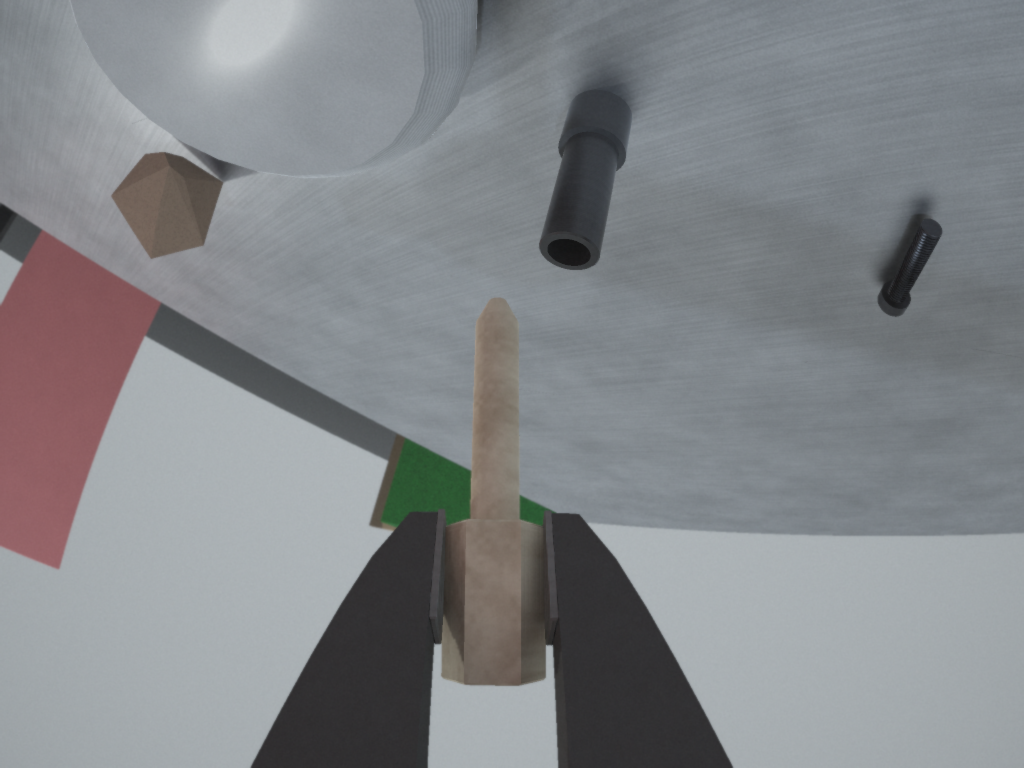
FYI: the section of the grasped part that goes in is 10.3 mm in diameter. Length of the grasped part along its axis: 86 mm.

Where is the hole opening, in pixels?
(568, 252)

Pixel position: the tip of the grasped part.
(497, 302)

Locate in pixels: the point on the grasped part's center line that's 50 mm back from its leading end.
(494, 507)

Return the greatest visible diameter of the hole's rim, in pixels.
44 px

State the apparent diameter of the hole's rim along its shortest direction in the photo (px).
26 px

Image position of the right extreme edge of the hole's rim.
(590, 258)

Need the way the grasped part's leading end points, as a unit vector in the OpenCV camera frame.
[0.00, -0.92, 0.39]

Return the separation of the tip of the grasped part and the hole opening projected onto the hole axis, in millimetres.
12.0 mm

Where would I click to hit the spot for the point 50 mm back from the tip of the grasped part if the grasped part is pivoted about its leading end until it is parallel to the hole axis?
(441, 500)

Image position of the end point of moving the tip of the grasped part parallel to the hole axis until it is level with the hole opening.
(509, 262)

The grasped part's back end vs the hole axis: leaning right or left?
Right

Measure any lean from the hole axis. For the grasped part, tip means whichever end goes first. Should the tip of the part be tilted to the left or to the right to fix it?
The tip should be tilted to the right.

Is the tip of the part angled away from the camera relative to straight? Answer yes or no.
yes

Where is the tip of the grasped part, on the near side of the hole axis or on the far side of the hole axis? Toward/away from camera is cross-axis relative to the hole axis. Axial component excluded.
Far side

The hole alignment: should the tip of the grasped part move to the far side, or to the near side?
Near side
